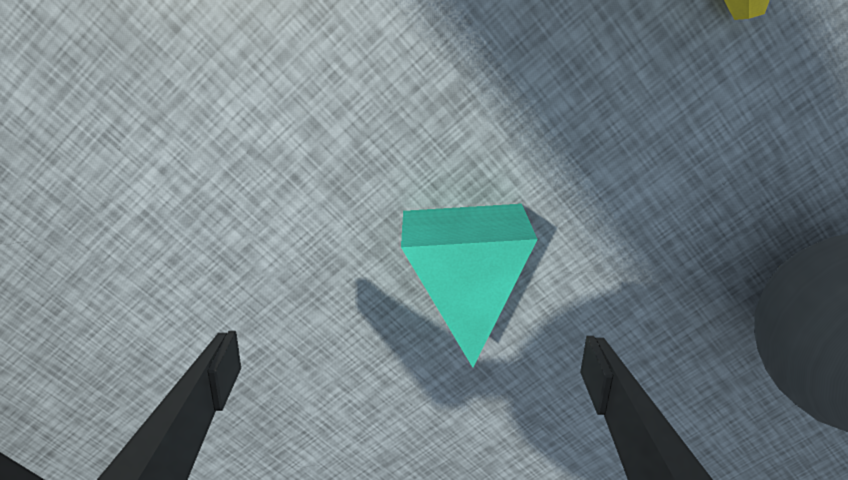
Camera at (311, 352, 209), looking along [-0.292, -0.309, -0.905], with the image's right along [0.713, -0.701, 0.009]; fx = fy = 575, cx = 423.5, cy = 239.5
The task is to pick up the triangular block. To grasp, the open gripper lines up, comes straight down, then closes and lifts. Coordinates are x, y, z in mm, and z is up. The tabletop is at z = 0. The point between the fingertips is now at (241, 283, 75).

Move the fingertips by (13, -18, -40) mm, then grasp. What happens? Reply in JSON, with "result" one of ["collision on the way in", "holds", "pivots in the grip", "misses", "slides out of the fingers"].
{"result": "misses"}

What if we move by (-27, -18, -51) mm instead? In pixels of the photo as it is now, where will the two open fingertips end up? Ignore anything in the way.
(270, 337) and (522, 341)

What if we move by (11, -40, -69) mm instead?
(384, 289) and (621, 292)

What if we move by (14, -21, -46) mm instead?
(346, 283) and (616, 287)

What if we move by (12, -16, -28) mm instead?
(324, 306) and (618, 310)

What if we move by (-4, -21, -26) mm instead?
(304, 345) and (591, 349)

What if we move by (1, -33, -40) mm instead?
(346, 333) and (612, 337)
